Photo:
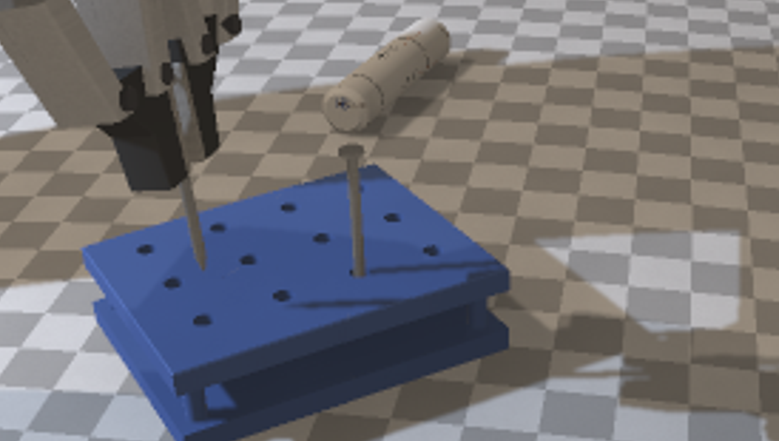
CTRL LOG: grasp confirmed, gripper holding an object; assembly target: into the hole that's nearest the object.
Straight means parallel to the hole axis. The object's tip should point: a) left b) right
a

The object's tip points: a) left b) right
b

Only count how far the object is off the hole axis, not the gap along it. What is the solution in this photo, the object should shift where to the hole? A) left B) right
A

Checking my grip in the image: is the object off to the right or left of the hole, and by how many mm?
Right, 1.6 mm

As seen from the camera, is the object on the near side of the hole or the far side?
far
